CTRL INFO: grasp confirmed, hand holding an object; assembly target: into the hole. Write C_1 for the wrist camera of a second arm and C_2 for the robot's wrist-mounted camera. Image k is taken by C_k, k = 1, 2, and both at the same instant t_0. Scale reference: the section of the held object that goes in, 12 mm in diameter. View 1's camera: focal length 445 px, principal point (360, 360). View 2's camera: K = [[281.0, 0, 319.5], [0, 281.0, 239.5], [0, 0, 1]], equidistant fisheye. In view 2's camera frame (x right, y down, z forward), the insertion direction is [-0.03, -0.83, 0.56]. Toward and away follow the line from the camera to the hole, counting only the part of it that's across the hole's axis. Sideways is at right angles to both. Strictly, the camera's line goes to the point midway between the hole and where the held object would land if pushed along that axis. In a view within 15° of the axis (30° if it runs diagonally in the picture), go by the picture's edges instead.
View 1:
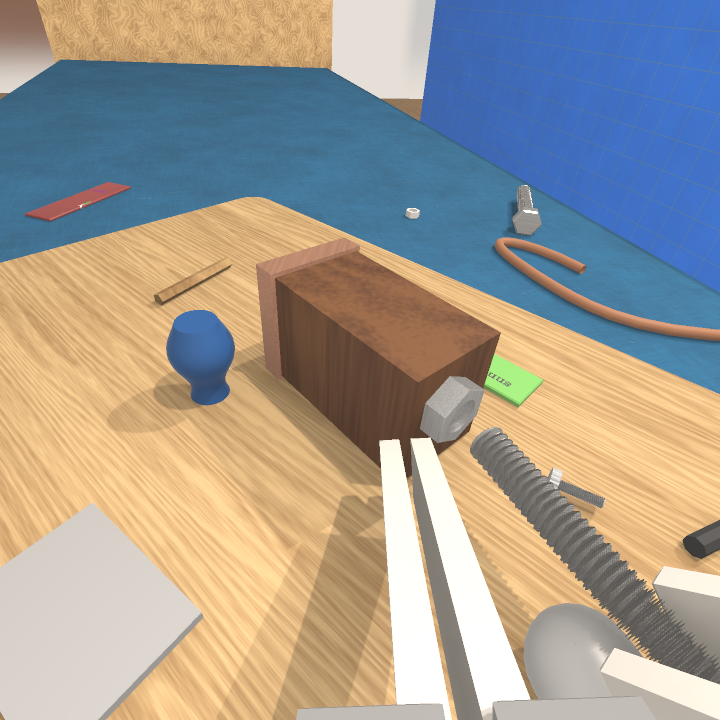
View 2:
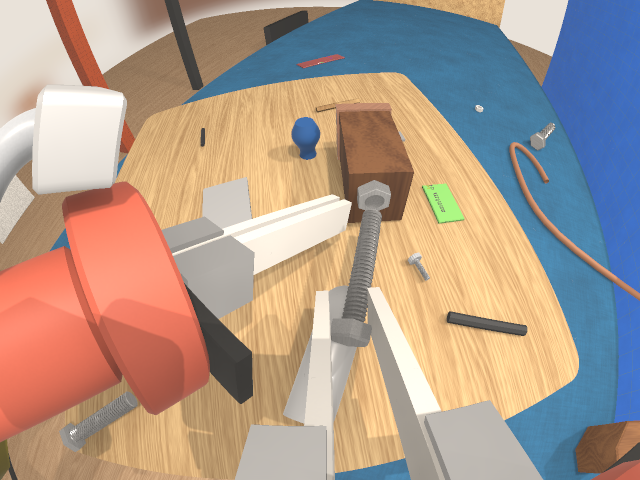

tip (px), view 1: (484, 440)
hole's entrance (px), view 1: (462, 416)
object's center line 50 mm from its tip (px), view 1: (626, 598)
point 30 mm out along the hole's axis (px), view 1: (546, 478)
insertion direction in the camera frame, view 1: [-0.66, -0.51, 0.56]
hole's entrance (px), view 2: (374, 201)
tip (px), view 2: (372, 214)
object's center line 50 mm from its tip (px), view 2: (359, 289)
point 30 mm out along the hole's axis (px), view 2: (382, 241)
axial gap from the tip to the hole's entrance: 11.0 mm
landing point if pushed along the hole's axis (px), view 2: (369, 201)
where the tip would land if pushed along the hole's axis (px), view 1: (456, 419)
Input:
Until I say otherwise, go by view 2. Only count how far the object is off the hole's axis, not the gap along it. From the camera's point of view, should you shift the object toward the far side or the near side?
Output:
The far side
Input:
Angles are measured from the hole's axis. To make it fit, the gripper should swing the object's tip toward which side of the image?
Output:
Left
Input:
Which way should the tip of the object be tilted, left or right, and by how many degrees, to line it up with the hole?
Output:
Left, 15 degrees
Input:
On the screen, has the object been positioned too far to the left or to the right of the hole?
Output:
It has been positioned too far to the left.
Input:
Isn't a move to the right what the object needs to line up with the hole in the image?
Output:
Yes
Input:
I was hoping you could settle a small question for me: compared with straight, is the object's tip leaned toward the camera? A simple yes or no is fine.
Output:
No
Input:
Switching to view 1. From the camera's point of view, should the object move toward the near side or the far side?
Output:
Toward the far side.
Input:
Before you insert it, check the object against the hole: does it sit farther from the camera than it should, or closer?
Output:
Closer
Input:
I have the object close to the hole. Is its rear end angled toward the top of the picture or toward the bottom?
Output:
Bottom
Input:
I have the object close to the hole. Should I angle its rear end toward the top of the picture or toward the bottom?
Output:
Top
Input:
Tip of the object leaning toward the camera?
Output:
No
